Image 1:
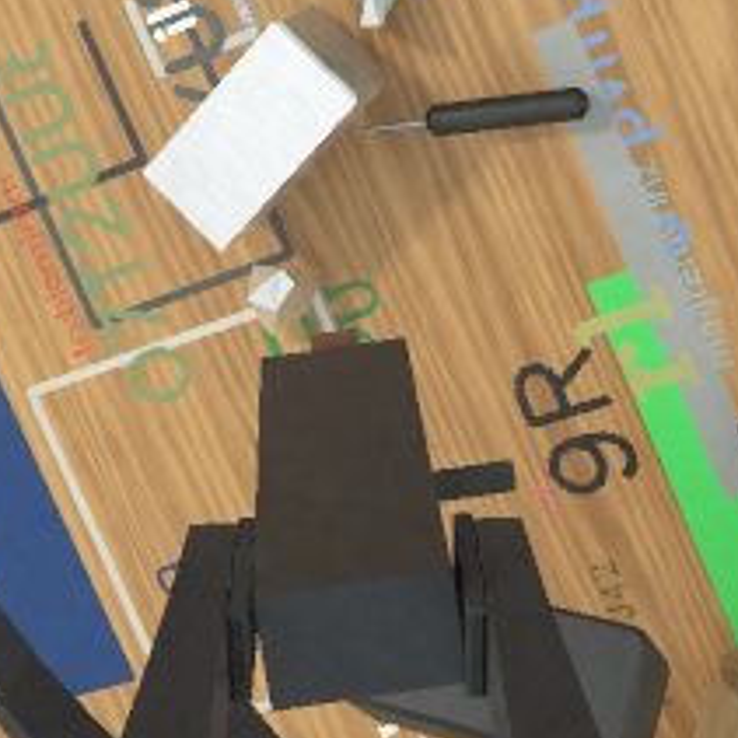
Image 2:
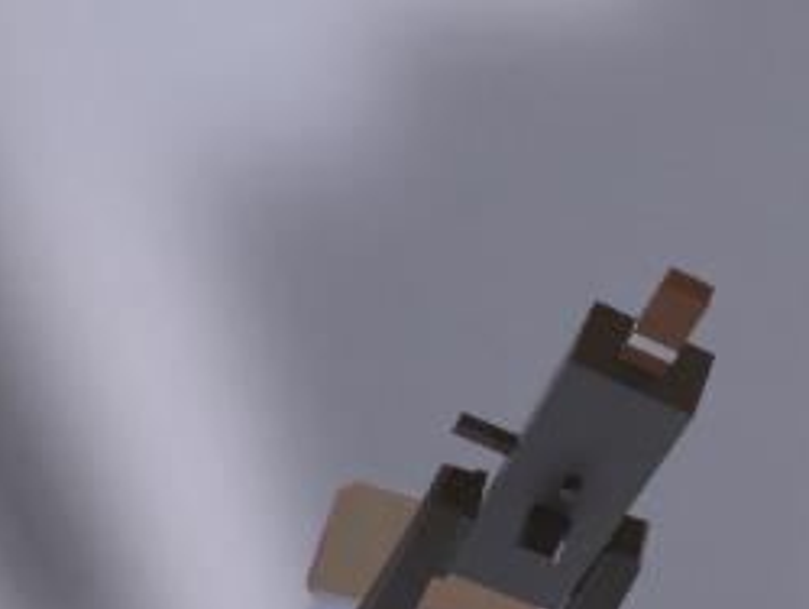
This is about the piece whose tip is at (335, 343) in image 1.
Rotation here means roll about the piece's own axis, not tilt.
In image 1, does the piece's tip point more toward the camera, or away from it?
away
